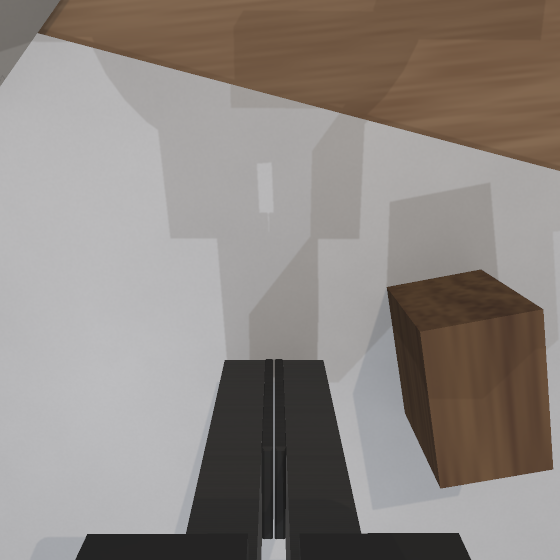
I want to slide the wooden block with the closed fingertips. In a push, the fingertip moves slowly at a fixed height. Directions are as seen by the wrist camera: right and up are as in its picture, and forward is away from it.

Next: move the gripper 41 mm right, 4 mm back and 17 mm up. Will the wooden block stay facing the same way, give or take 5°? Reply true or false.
false

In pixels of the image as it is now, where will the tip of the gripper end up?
(444, 326)

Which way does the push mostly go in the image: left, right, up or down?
right

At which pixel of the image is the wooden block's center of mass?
(462, 370)

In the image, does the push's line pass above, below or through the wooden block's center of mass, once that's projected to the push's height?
Above it
